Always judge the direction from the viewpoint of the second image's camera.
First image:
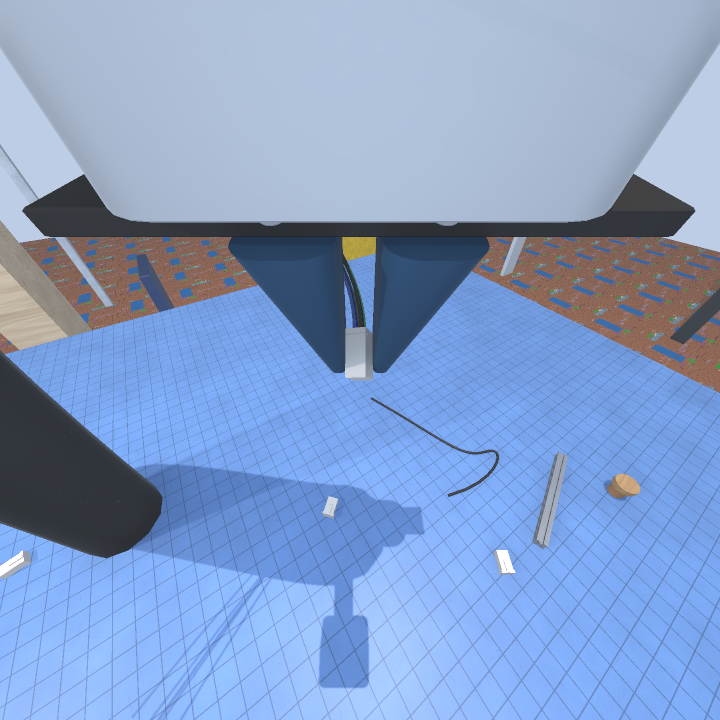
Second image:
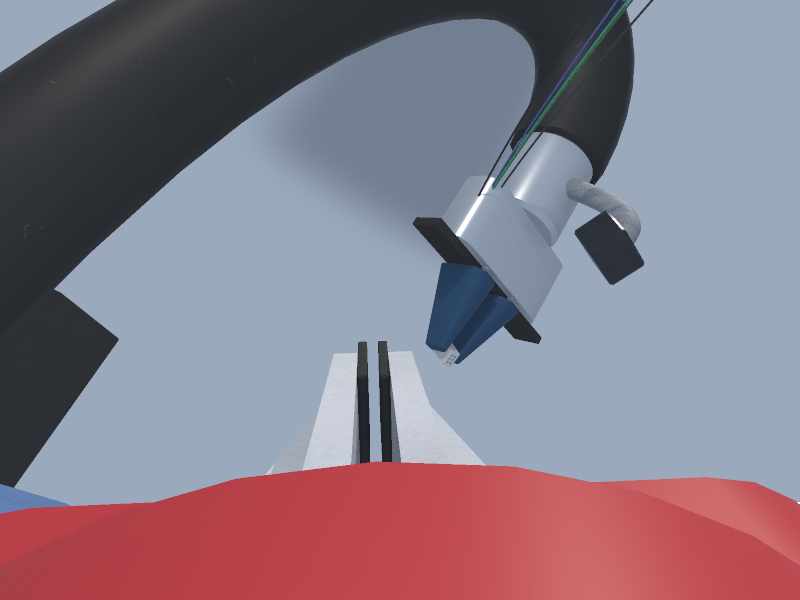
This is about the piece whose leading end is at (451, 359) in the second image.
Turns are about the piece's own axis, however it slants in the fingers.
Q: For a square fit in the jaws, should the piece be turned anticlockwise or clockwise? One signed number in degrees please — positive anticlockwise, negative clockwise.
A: -18
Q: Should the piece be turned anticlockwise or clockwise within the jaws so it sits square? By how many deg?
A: clockwise, 18°
